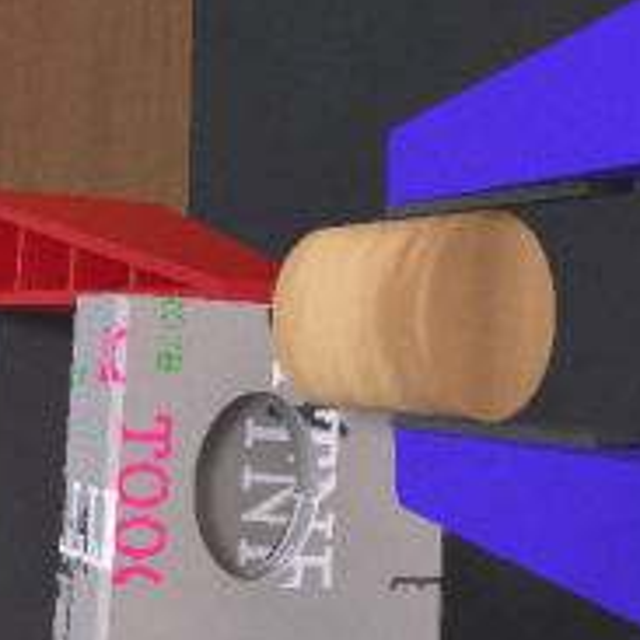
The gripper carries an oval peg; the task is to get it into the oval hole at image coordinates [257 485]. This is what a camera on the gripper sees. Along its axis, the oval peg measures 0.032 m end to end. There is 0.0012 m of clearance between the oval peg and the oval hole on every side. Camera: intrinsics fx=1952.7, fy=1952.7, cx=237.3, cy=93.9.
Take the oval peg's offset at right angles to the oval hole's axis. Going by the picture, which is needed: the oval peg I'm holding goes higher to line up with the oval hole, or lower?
lower
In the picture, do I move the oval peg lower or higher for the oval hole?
Move it lower in the picture.
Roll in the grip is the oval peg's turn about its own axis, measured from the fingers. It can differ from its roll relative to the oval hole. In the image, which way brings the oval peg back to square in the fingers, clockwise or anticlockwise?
anticlockwise
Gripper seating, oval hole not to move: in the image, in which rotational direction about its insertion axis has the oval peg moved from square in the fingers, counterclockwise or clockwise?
Clockwise
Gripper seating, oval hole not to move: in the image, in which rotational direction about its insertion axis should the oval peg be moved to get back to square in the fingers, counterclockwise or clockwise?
Counterclockwise
